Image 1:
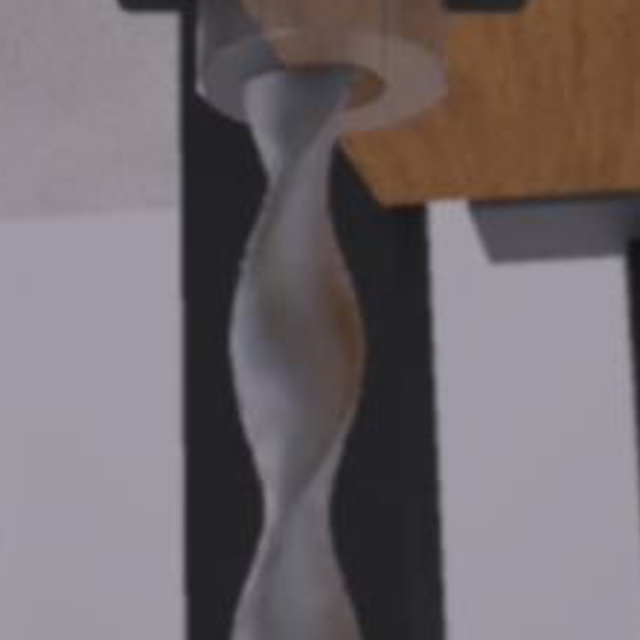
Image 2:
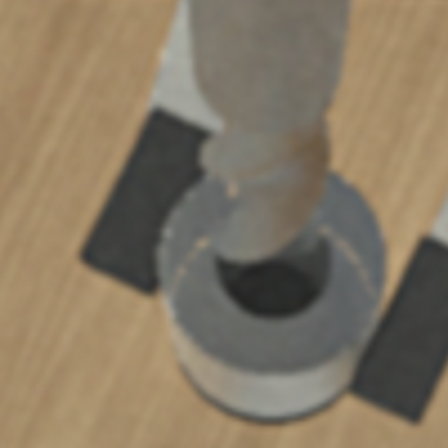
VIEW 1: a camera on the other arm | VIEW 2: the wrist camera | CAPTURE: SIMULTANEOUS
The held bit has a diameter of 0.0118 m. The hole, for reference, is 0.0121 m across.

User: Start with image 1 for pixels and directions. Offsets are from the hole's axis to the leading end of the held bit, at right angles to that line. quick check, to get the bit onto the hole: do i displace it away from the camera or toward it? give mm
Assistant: away from the camera, 2.2 mm

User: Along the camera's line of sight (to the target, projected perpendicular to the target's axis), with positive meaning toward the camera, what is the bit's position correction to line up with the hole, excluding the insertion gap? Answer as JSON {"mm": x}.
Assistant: {"mm": -2.2}

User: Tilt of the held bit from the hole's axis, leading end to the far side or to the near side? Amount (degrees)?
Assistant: 0°
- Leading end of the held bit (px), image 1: (298, 79)
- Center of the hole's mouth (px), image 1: (322, 87)
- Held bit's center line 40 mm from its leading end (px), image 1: (297, 512)
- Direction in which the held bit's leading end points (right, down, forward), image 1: [0.00, -0.95, 0.30]
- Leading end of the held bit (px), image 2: (264, 235)
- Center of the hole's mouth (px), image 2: (273, 263)
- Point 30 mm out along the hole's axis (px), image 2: (276, 186)
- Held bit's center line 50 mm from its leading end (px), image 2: (267, 84)
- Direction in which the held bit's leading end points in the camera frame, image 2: [0.00, 0.16, 0.99]
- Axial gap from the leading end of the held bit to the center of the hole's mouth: 0.2 mm
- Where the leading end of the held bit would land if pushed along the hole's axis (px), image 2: (264, 235)
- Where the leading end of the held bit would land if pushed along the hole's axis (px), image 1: (298, 78)
